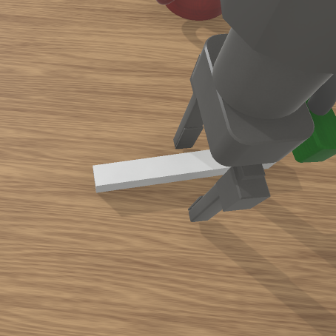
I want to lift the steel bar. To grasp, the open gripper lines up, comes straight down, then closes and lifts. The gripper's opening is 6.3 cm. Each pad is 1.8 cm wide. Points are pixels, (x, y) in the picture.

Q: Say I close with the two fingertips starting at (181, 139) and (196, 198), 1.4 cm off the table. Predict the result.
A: It's held firmly, and lifts cleanly.
